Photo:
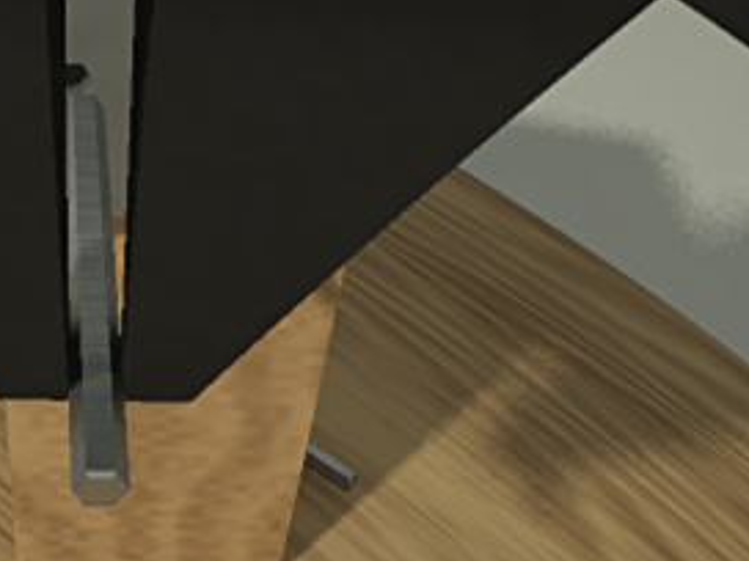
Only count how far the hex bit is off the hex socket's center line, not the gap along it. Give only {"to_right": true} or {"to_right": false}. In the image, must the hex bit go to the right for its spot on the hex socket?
{"to_right": false}

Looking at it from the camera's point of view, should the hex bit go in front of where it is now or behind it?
behind

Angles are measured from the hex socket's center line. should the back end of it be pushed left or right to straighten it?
left

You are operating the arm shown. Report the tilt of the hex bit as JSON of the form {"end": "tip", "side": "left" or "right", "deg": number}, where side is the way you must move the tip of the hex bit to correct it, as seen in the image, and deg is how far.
{"end": "tip", "side": "right", "deg": 2}
